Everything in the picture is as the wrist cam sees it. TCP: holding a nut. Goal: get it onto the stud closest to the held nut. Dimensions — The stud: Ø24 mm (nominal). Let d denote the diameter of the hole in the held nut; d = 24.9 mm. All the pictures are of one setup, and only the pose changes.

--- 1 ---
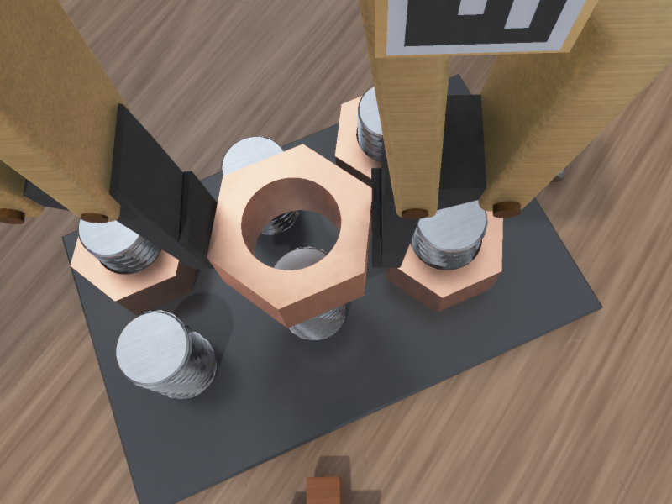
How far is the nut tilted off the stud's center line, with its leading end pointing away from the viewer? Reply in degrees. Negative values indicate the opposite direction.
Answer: 0

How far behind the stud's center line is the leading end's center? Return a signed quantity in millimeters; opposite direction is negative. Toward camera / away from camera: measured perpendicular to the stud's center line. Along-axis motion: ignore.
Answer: 1.3

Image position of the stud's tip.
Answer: [304, 280]

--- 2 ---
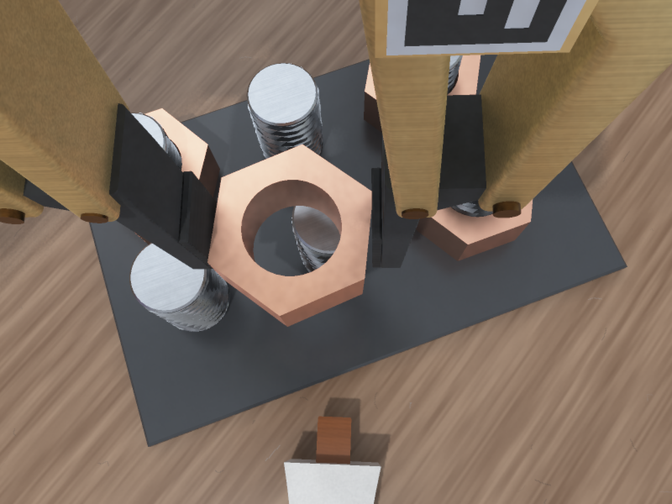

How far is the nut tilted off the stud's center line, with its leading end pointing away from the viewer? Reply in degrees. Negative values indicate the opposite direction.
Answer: 2

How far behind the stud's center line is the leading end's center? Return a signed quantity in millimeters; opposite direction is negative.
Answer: -11.1

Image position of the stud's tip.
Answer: [329, 216]

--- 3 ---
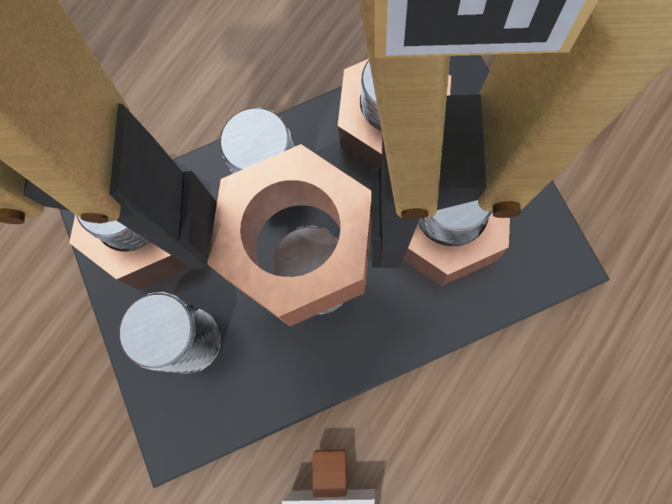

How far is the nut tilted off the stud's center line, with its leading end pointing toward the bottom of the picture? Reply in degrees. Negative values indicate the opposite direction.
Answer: 0

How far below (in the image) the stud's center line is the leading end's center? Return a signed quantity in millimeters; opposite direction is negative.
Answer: 0.1

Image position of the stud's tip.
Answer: [308, 261]
